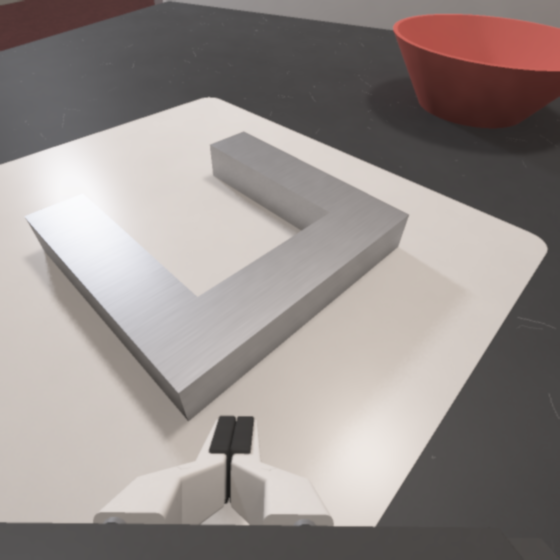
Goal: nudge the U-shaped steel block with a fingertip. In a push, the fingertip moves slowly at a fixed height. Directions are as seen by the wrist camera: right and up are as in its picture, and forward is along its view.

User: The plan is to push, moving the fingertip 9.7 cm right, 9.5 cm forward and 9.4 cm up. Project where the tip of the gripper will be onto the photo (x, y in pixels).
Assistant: (425, 202)

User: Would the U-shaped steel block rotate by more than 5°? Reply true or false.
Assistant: false
